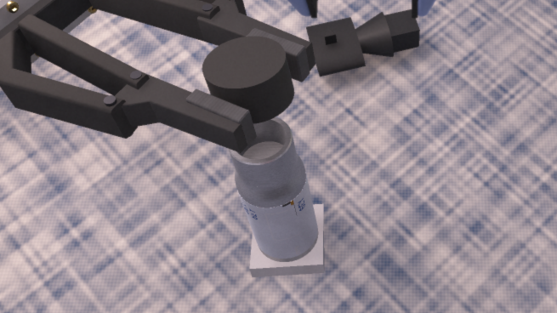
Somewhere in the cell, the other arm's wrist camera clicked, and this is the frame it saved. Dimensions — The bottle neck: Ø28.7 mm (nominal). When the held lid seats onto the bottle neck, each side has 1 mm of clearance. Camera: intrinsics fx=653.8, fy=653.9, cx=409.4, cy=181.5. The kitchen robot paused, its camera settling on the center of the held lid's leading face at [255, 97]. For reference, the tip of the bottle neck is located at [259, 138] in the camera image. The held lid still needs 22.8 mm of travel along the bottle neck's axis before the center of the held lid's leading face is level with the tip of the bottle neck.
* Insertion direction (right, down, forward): [0.00, 0.58, 0.81]
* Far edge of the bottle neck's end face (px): [253, 116]
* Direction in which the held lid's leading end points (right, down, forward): [0.06, 0.66, 0.75]
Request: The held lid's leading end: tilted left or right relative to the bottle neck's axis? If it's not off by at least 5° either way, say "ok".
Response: ok
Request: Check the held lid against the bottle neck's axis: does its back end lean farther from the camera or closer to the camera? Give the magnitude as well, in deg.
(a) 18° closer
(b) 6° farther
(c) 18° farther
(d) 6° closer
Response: b
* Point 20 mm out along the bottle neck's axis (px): [250, 108]
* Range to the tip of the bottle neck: 29.8 cm
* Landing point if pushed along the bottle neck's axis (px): [264, 132]
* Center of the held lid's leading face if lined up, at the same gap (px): [249, 103]
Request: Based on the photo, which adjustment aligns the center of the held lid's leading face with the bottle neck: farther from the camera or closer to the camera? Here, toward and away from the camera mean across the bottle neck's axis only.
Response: Closer
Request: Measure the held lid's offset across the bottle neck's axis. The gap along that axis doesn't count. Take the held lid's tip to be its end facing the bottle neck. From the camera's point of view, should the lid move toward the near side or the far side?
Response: Toward the near side.
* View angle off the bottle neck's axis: 41°
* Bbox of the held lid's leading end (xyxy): [215, 72, 294, 124]
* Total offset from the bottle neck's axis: 3.9 mm
